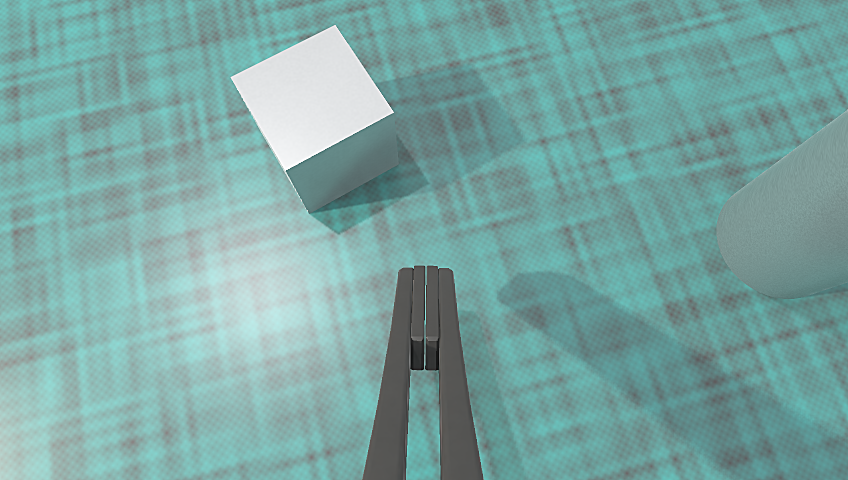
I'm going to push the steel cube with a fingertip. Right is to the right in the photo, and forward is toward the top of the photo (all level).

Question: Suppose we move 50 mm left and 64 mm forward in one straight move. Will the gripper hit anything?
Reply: Yes
